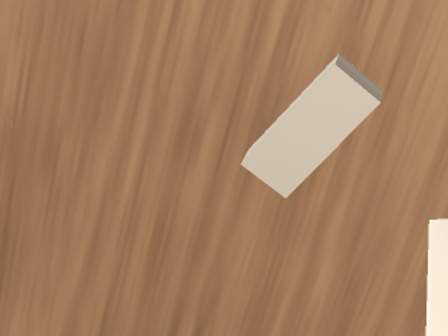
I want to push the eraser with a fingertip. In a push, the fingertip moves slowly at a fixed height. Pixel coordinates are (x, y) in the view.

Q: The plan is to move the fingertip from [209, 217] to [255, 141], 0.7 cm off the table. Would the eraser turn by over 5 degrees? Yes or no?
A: Yes
